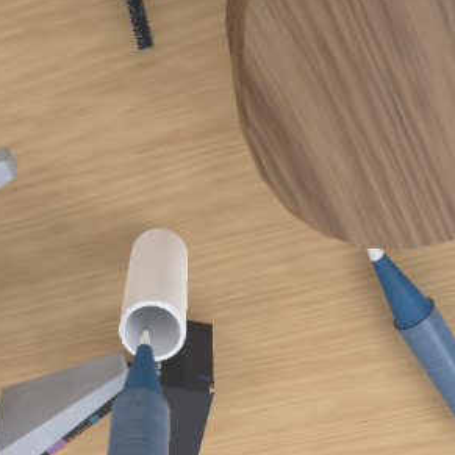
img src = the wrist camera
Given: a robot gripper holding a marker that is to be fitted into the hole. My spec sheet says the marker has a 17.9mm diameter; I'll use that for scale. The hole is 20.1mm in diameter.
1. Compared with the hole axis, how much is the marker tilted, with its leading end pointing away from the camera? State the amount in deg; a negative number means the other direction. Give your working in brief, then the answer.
If it were straight, the marker would be seen about 30° from end-on
It's seen about 33° from end-on
Its back end leans 33 - 30 = 3° away from the camera, so its leading end points towards the camera
Final answer: -3
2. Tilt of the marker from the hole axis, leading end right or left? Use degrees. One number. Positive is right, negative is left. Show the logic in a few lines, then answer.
Leading end at (145, 332)
50 mm back along its center line: (139, 427)
If it were straight, that would be at (136, 420)
The difference has a component of 4.3 px right
At about 3.34 px/mm, that's 4.3 / 3.34 = 1.3 mm
Its back end leans asin(1.3 / 50) = 1° that way, so its leading end points left
Final answer: -1
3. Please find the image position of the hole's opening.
(152, 332)
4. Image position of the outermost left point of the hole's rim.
(123, 328)
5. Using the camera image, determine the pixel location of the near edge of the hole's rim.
(155, 305)
